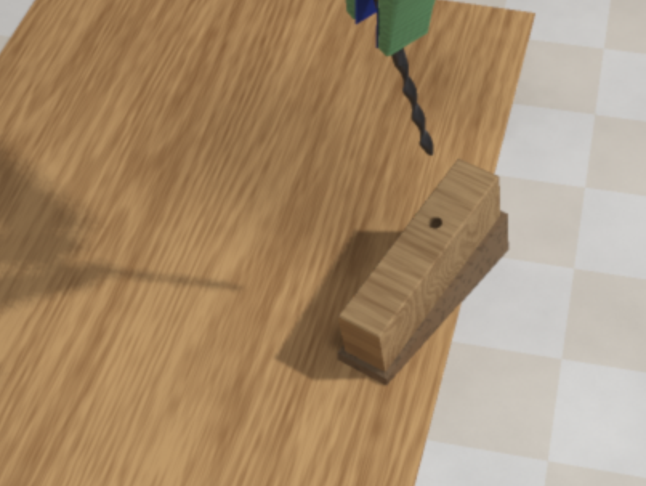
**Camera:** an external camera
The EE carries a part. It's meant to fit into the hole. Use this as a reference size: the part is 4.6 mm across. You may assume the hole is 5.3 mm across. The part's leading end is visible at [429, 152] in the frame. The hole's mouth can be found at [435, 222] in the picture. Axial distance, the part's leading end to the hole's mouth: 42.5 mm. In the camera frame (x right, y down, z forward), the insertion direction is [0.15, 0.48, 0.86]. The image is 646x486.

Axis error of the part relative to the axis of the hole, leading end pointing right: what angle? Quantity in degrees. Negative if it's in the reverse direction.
10
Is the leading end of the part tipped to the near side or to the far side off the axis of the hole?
Near side
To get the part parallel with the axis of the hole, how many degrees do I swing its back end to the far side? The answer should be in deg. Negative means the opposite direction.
-11
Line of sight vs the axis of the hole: 36 deg
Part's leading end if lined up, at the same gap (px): [429, 149]
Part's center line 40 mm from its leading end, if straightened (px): [422, 72]
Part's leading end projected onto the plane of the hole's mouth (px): [435, 225]
